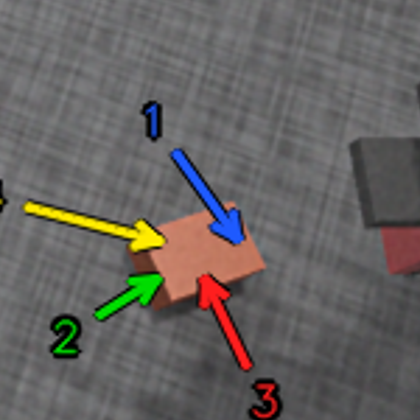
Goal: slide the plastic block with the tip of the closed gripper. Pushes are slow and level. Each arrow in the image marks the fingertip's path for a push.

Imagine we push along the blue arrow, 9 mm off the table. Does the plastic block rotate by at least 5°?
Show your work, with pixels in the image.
The push goes from (176, 153) to (237, 238).
In the image, it goes mostly down.
The center of mass is at (193, 256).
The push's line passes right of the center of mass.
Pushing down, right of the center of mass, turns it clockwise.
Answer: Yes
